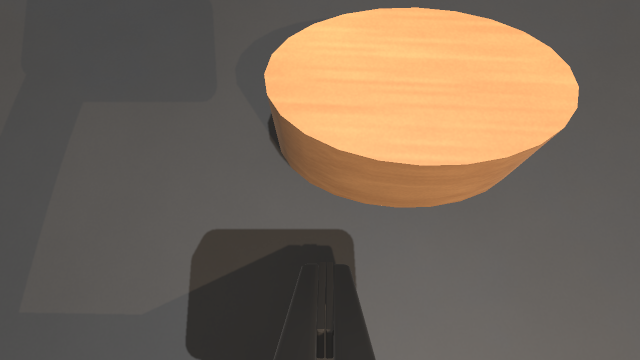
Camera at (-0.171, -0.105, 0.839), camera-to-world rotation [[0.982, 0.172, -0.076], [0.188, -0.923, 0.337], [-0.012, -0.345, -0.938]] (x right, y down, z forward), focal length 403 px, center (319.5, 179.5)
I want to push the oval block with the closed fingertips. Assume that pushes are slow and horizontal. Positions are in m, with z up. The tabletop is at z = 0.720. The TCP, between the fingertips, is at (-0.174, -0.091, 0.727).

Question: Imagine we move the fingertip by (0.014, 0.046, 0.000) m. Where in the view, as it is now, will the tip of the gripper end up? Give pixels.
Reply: (398, 134)

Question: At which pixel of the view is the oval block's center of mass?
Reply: (406, 114)

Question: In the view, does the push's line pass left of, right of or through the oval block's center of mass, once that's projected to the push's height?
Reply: Through it

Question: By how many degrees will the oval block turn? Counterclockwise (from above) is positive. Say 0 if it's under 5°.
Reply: 0
